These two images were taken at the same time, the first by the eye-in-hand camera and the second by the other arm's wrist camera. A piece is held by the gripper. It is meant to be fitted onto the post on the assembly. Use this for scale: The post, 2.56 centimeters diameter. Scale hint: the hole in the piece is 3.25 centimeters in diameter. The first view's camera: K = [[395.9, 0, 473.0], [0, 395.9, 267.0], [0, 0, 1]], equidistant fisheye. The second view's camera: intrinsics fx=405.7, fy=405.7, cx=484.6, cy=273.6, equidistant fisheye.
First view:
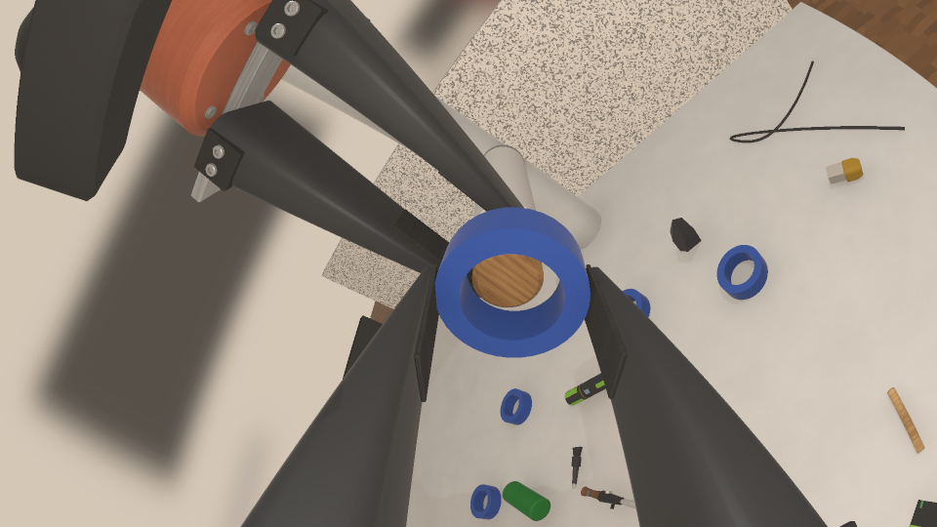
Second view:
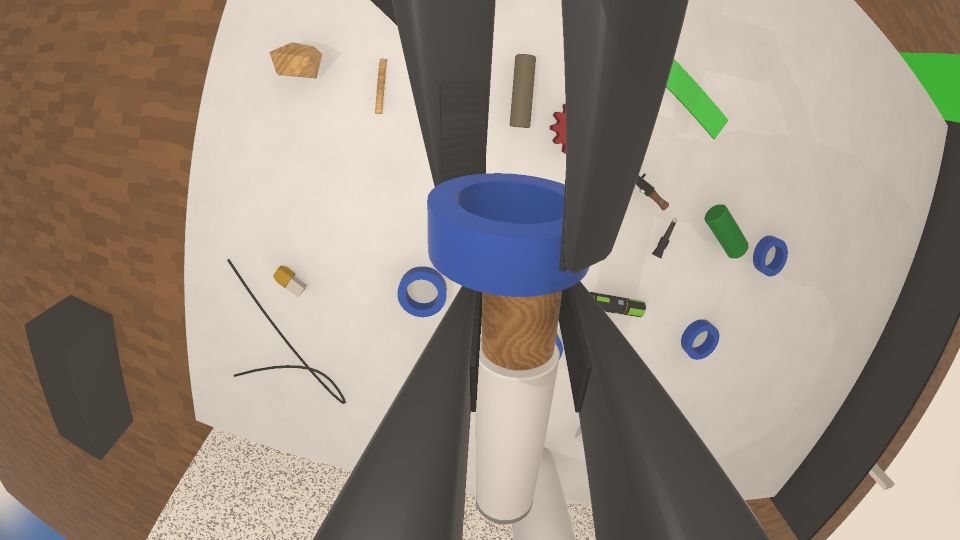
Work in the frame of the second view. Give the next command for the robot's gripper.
Tilt the piece's rear end 3° to the left and 3° further from the camera, pivoting on its leading end. Shift the piece 4.5 mm to the right. Then push it straight on.
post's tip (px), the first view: (508, 281)
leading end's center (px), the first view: (513, 272)
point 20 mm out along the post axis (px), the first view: (509, 316)
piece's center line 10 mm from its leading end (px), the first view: (512, 289)
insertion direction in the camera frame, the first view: [0.05, -0.51, 0.86]
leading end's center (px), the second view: (509, 250)
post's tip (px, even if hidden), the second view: (524, 253)
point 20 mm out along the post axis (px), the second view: (527, 190)
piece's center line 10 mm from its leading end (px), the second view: (512, 220)
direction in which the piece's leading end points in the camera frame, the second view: [-0.05, 0.85, 0.53]
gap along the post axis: 1.6 mm
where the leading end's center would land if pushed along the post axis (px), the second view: (509, 255)
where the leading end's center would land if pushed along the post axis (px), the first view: (513, 270)
